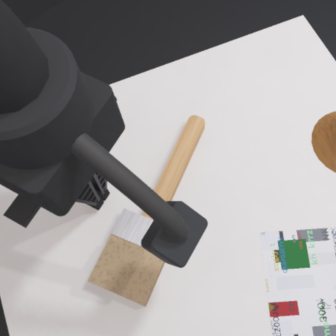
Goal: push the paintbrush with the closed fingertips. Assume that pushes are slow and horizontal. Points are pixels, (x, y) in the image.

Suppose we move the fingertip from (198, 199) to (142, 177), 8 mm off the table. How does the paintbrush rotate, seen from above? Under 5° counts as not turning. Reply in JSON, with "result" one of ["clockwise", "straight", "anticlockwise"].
{"result": "anticlockwise"}
